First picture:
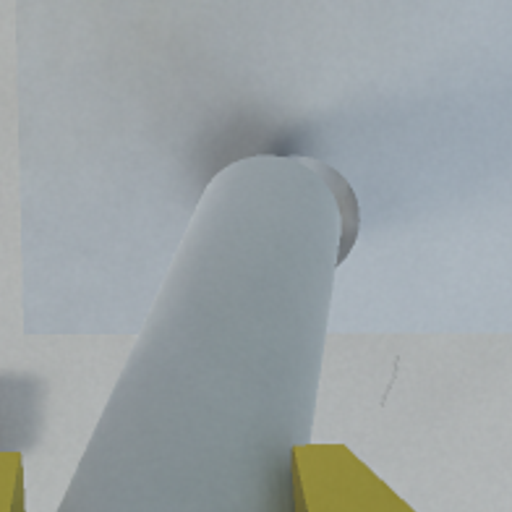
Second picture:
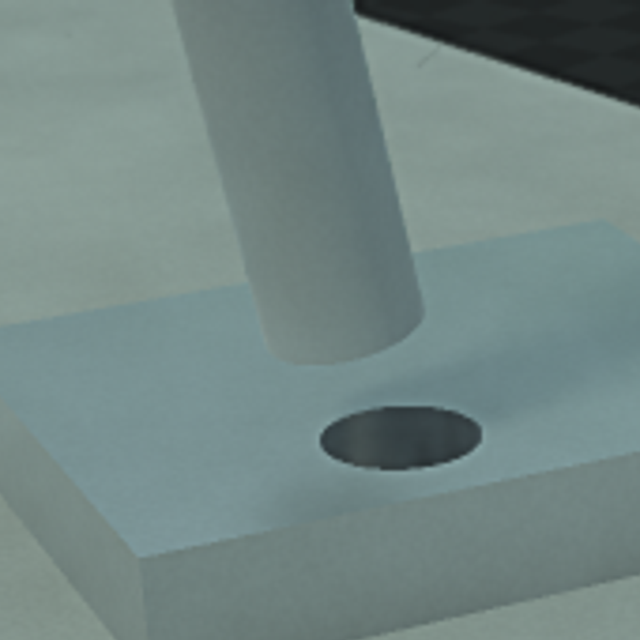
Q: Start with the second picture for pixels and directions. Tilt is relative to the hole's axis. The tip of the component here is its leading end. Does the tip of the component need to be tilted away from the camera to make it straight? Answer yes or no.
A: no

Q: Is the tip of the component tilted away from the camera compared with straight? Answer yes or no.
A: yes

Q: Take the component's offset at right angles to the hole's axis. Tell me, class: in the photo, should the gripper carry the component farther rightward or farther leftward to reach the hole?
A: It should carry it farther rightward.

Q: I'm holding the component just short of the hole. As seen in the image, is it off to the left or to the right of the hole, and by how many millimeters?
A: To the left, 5.1 mm

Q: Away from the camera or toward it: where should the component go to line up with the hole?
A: Toward it

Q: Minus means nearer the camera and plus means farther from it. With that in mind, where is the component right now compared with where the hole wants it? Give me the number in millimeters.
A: +1.8 mm

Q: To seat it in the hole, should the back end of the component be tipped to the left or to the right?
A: right

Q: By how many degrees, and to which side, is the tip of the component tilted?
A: 10° to the right

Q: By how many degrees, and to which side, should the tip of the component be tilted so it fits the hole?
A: 10° to the left
